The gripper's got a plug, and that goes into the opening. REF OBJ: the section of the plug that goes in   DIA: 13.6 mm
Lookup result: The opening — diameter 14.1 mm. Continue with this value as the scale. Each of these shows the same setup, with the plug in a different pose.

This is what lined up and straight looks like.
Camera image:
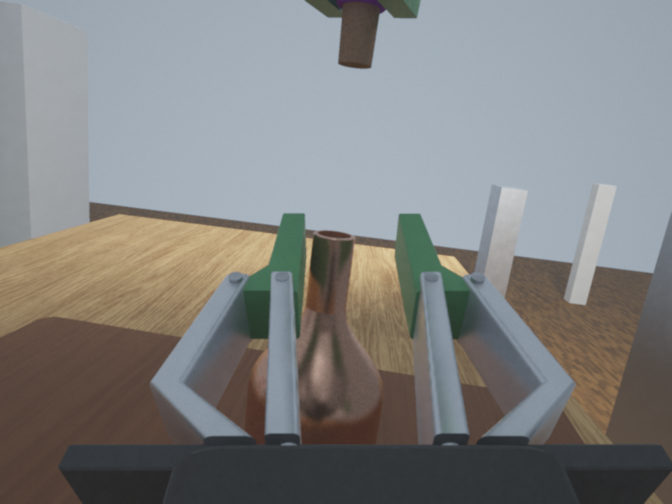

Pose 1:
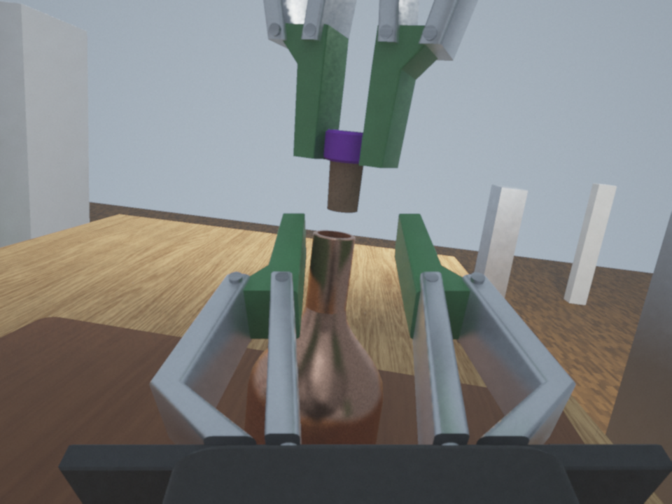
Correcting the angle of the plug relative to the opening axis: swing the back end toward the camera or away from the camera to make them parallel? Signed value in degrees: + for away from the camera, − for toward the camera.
3

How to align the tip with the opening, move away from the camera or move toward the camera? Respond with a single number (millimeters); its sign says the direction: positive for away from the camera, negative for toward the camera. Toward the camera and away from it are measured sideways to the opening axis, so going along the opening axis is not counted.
-3.7

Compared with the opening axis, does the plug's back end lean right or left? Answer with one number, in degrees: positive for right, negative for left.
-1
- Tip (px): (342, 209)
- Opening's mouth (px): (334, 234)
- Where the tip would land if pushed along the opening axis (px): (339, 233)

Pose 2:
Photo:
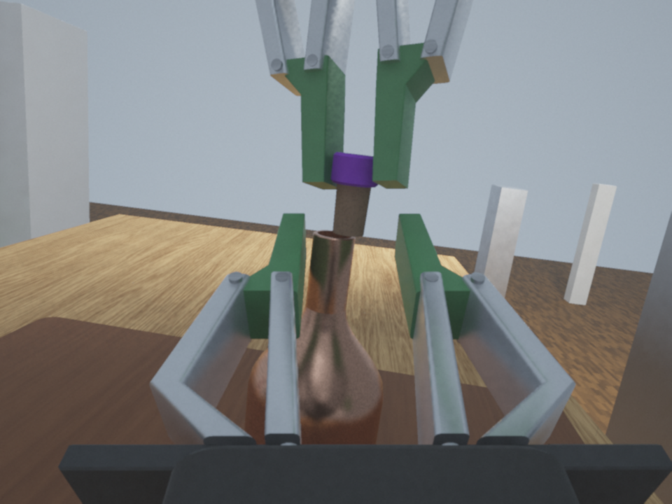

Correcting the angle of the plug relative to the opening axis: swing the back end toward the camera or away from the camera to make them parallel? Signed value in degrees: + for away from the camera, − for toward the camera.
0

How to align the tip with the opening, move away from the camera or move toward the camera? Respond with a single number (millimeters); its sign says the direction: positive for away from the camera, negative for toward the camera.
1.4

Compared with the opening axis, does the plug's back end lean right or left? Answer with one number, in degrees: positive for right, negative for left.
0
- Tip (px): (348, 233)
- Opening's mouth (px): (334, 234)
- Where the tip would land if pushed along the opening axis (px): (347, 236)

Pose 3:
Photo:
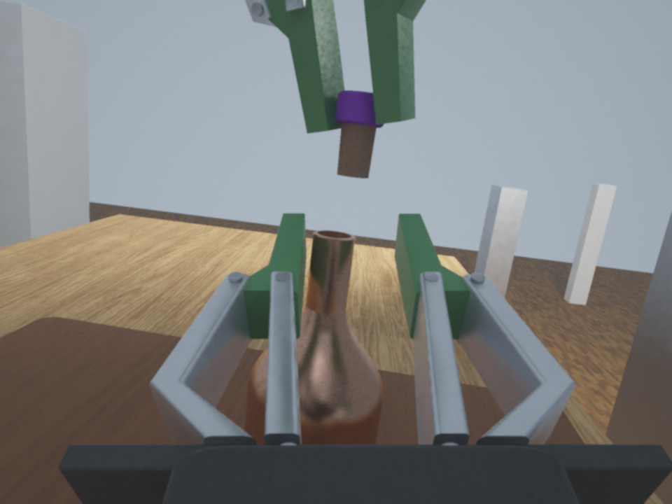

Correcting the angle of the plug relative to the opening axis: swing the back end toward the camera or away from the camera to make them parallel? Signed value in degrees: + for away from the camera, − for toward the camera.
0

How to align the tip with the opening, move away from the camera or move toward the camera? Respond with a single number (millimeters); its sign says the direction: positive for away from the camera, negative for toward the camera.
-1.0

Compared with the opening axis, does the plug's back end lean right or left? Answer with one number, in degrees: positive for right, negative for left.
0
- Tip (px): (352, 176)
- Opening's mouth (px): (334, 234)
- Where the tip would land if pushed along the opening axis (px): (345, 235)

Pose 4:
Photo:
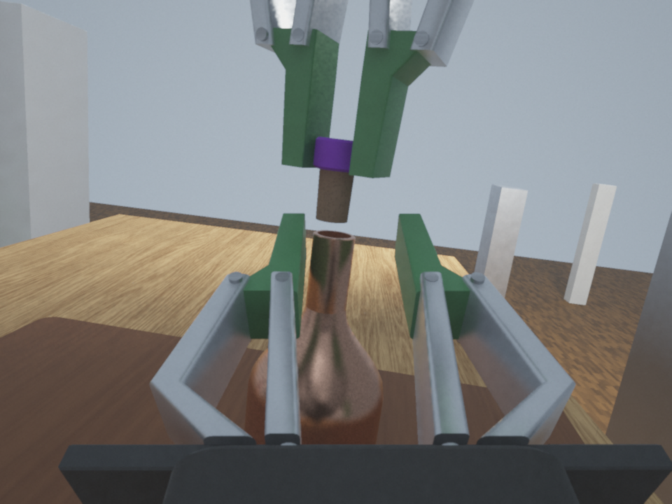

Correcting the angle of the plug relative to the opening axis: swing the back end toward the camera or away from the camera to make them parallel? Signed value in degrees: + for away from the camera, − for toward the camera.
0

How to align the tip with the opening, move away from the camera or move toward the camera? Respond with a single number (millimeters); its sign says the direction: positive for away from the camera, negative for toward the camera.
3.8

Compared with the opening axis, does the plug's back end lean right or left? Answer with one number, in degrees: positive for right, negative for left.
0
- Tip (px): (331, 220)
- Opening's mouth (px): (334, 234)
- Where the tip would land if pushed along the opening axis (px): (329, 235)

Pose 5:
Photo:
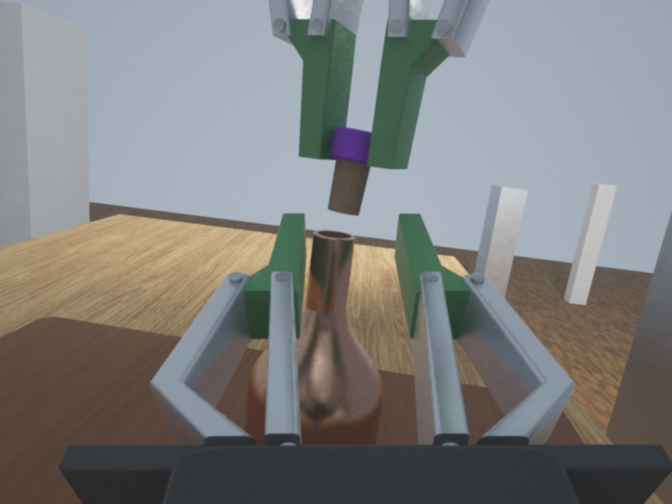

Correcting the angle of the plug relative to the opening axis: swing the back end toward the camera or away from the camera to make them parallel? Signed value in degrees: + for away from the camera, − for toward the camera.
-3

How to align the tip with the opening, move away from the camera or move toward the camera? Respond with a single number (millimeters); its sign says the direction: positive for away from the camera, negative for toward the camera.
4.8

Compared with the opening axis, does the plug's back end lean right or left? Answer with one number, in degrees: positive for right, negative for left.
5
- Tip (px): (343, 212)
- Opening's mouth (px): (334, 234)
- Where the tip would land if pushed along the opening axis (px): (340, 237)

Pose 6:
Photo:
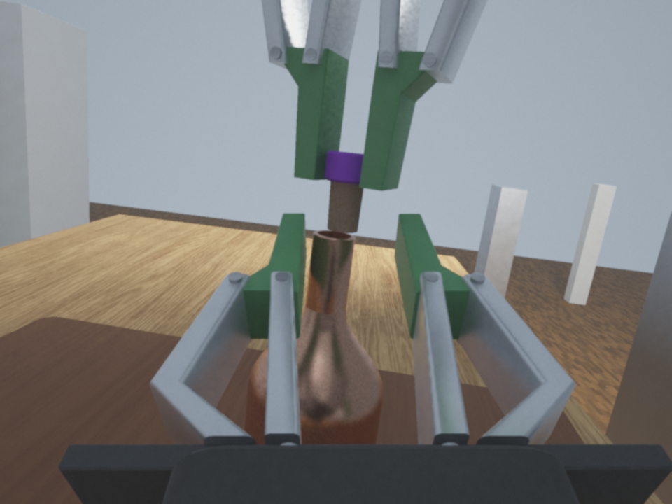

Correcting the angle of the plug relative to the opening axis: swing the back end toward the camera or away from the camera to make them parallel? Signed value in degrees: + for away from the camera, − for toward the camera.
-1

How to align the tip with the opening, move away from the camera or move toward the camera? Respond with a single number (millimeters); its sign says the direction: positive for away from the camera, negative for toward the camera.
-2.5

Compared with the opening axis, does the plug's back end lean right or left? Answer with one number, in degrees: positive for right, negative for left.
-1
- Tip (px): (342, 229)
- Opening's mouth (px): (334, 234)
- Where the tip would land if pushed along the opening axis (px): (341, 234)

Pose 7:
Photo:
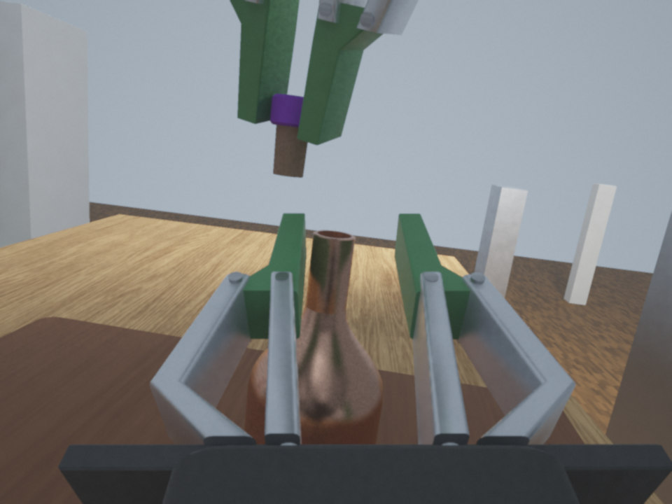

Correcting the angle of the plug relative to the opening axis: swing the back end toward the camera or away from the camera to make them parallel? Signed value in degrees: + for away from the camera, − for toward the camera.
0

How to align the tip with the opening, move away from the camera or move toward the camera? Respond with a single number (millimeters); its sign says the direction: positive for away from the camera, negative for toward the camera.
-11.5

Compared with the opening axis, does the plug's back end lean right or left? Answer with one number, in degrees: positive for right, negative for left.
1
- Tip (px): (288, 175)
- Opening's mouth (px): (334, 234)
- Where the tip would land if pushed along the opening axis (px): (283, 223)
